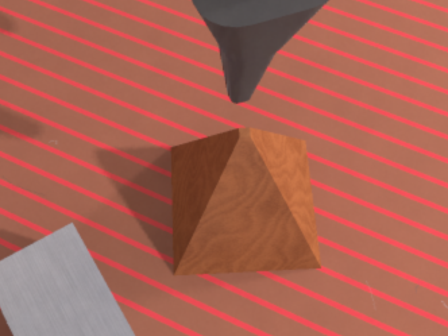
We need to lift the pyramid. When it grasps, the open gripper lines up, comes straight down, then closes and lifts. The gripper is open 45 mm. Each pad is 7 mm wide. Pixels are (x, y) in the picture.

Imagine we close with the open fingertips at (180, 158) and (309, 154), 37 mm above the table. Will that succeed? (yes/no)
yes
